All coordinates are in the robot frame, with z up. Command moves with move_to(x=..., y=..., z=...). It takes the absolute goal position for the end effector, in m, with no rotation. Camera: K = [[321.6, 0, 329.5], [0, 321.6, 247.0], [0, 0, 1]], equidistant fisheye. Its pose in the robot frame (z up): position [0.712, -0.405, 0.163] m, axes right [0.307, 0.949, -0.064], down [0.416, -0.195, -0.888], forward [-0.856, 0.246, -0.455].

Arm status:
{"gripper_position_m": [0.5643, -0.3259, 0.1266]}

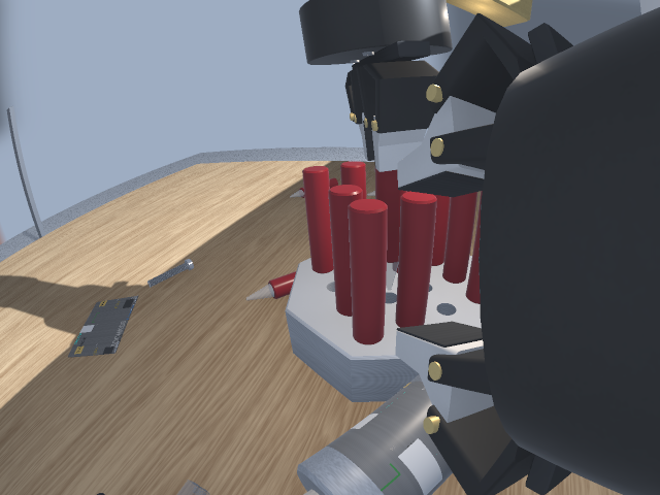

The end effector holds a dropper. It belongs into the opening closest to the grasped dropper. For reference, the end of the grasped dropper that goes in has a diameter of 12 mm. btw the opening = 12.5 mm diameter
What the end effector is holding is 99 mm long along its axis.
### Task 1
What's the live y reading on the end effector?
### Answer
-0.3259 m
